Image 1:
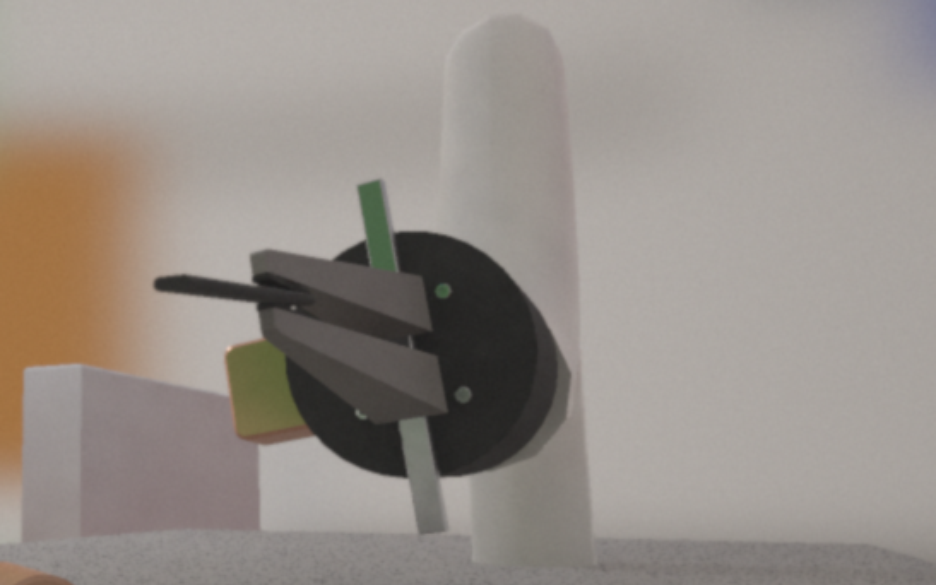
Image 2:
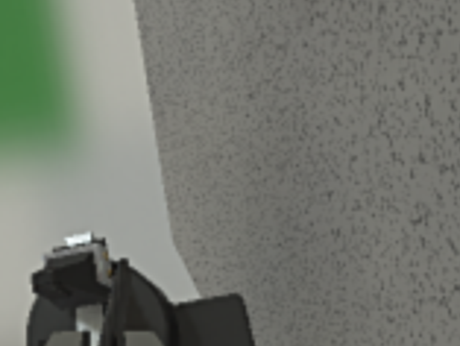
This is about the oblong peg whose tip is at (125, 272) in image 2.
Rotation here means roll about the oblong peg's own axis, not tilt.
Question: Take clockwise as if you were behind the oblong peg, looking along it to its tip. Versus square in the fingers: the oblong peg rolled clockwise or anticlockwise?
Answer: Anticlockwise
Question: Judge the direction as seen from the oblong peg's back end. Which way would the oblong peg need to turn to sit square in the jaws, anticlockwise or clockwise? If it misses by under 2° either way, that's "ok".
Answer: Clockwise
